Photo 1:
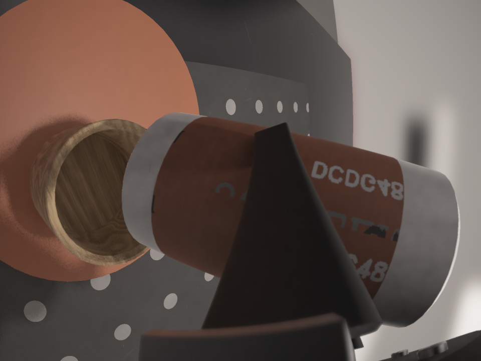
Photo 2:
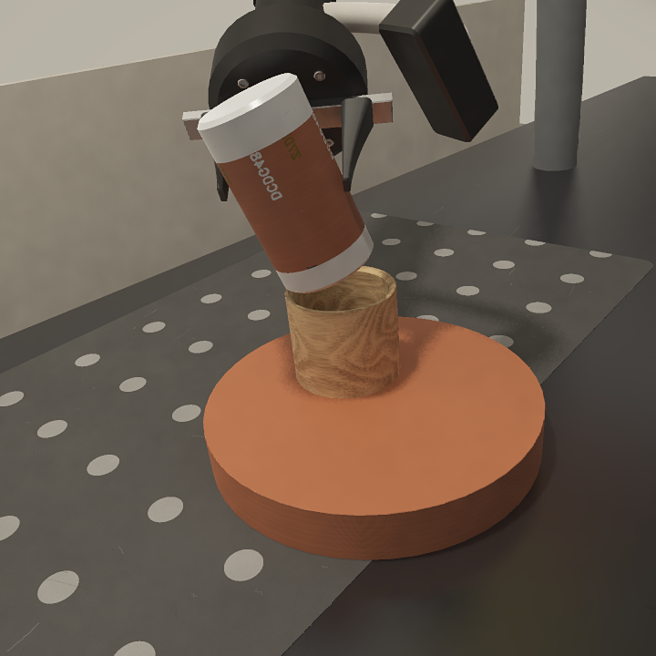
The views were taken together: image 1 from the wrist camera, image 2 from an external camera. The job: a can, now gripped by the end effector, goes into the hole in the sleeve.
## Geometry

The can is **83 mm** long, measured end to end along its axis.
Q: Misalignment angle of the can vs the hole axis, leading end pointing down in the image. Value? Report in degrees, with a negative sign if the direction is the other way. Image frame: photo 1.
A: -5
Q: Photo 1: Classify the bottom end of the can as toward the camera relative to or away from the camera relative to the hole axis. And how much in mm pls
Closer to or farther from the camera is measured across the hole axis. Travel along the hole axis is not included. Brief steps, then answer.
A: Photo 1: leading end at (165, 179), hole at (118, 195)
Photo 2: leading end at (329, 266), hole at (340, 287)
Let g be the gap along the axis, d the offset away from photo 1's camera, and s the offset downward in photo 1
s ≈ -9.1 mm
In photo 1 it looks 13.7 mm out along the axis: 0.47 g + 0.88 d + 0.09 s = 13.7
In photo 2 it looks 10.0 mm out along the axis: 0.91 g - 0.15 d + 0.39 s = 10.0
Solving: g = 16.2 mm, d = 7.9 mm
Answer: 7.9 mm away
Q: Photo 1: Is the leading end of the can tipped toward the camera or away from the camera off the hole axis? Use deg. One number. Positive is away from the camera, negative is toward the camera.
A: -19
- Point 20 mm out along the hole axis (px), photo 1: (147, 204)
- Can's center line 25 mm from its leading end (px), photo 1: (234, 200)
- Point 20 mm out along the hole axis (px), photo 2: (336, 248)
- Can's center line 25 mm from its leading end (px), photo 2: (306, 220)
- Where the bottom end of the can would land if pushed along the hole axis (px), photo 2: (332, 297)
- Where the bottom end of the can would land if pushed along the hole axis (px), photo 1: (140, 175)
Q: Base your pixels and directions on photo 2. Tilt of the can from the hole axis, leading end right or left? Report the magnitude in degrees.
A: 19 deg right
